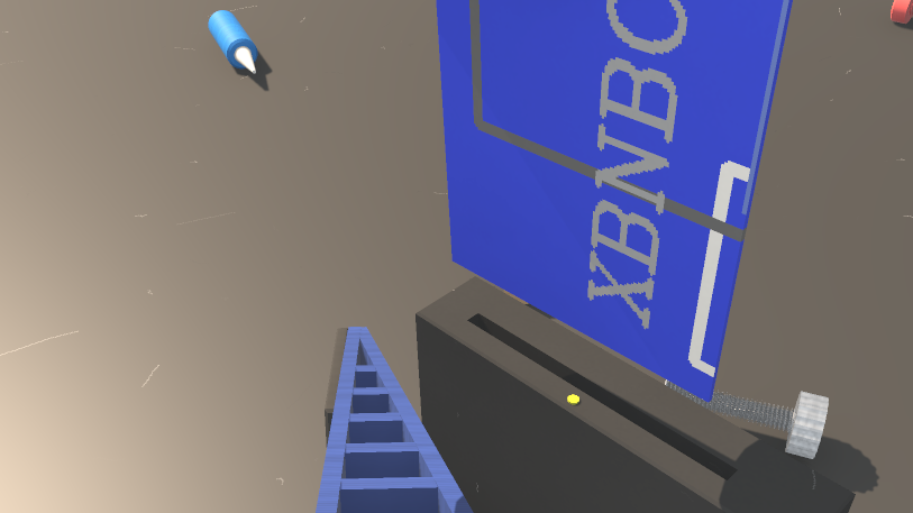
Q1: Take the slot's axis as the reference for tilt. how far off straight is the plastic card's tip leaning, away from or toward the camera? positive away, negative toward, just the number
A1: +2°

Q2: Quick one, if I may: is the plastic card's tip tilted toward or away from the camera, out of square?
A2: Away

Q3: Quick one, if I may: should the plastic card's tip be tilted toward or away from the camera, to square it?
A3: Toward

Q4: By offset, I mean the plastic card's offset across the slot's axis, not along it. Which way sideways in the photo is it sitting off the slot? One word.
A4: left

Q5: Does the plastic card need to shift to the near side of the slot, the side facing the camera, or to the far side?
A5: near

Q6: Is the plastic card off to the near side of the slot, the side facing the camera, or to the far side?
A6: far

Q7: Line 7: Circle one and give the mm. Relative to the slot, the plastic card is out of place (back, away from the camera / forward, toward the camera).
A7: Back, away from the camera, 3 mm
